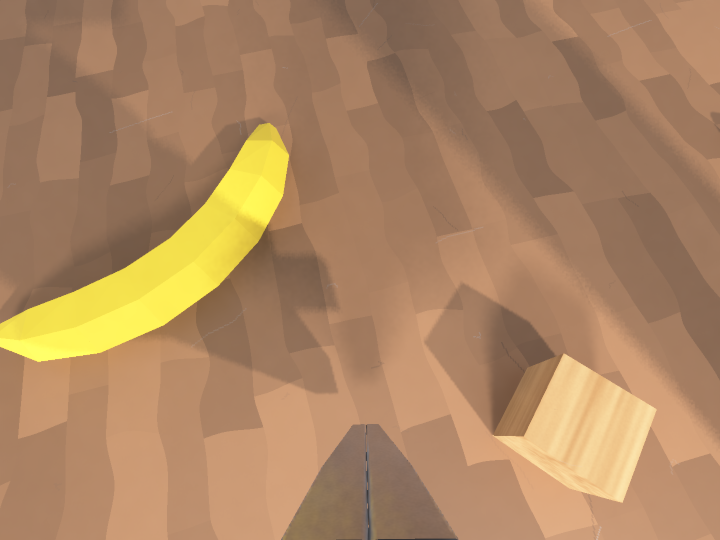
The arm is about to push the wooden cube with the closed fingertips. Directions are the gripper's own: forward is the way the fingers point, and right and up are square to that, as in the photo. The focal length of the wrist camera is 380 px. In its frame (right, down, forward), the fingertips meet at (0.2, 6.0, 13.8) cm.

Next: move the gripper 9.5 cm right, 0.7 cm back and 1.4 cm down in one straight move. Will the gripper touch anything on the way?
Yes.

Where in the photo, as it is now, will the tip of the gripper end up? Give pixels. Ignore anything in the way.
(640, 481)
